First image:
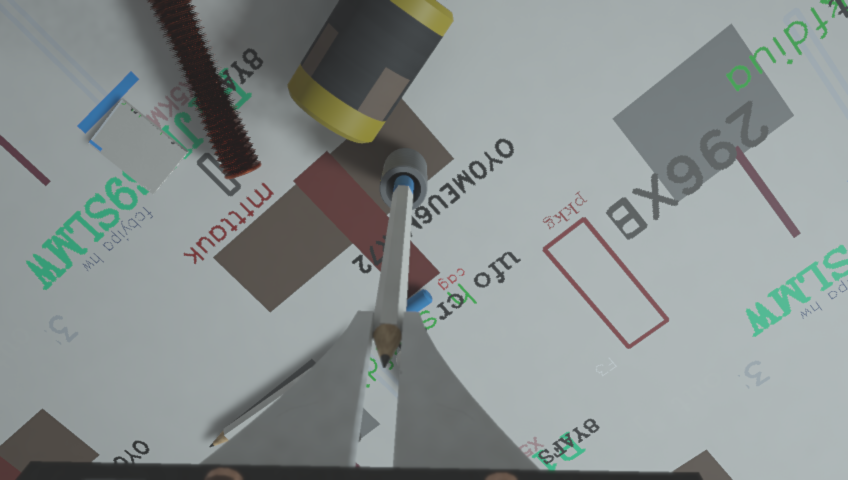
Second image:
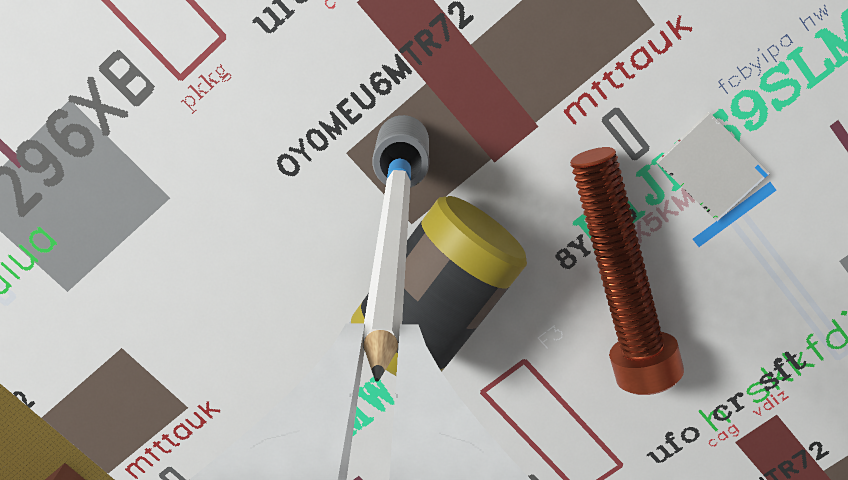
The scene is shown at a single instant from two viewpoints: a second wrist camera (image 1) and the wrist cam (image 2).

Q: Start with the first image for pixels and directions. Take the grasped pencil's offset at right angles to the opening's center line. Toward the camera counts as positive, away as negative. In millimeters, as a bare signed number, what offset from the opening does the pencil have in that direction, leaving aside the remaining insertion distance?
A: 2.0

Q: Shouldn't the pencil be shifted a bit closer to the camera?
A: No
